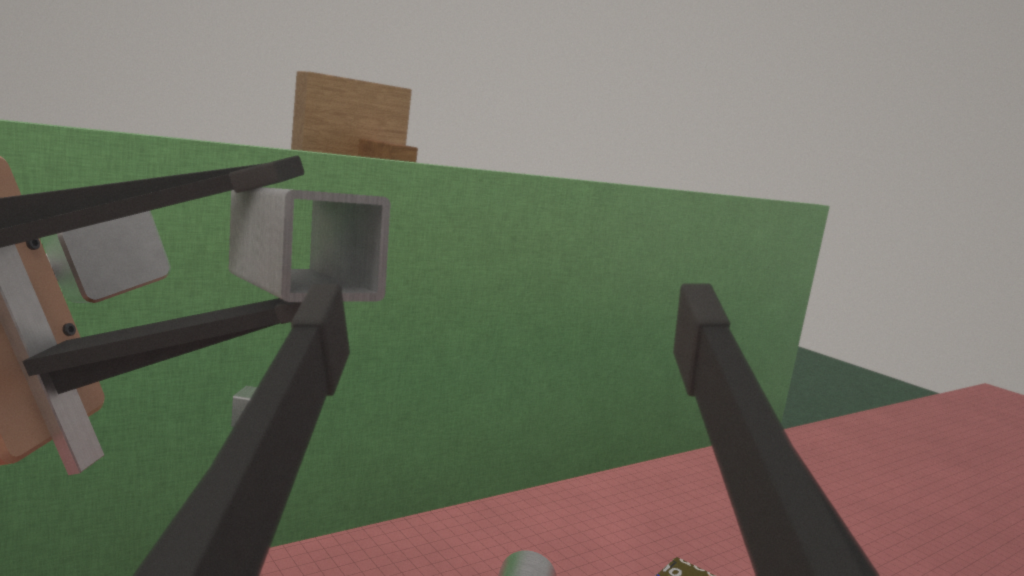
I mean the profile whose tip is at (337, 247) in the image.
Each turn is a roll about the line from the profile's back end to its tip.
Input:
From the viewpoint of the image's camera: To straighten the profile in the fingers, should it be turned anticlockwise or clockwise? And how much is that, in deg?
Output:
anticlockwise, 20°
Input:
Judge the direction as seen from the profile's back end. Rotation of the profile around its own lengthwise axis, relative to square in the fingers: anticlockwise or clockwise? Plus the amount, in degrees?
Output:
anticlockwise, 20°
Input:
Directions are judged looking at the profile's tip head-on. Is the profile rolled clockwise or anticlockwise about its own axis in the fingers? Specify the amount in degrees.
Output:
clockwise, 20°
